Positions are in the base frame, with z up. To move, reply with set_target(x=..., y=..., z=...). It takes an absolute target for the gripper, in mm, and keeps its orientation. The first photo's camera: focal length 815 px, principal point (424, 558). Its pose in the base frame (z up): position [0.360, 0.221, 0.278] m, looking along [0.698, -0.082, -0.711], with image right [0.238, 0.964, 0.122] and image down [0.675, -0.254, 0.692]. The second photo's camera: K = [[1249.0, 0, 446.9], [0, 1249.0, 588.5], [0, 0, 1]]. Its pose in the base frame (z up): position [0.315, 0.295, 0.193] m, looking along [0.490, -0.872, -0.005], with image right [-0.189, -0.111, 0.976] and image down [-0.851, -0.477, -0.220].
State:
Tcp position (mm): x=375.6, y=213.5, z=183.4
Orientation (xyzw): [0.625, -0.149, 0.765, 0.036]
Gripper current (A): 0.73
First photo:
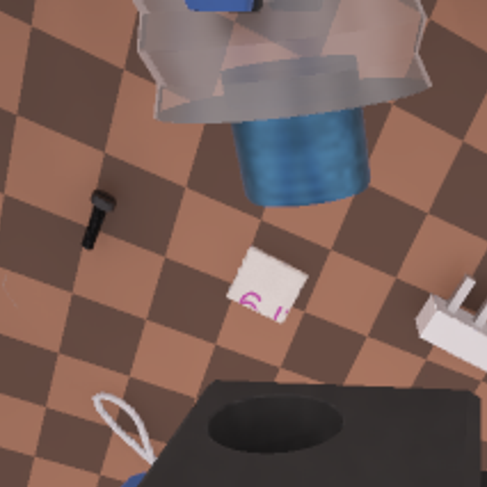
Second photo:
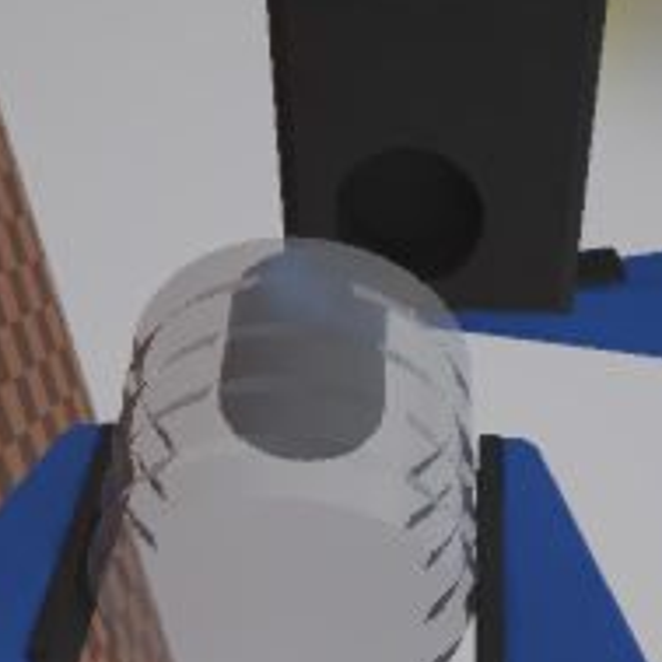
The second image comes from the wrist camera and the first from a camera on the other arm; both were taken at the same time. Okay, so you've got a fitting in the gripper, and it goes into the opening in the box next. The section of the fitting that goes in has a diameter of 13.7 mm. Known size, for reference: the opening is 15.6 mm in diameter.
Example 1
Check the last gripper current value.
0.73 A

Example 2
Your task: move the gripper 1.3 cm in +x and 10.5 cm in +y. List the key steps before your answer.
Now at x=375.6, y=213.5, z=183.4
Move by x=13.0, y=105.0, z=0.0
x: 375.6 + 13.0 = 388.6
y: 213.5 + 105.0 = 318.5
z: 183.4 + 0.0 = 183.4
Answer: set_target(x=388.6, y=318.5, z=183.4)
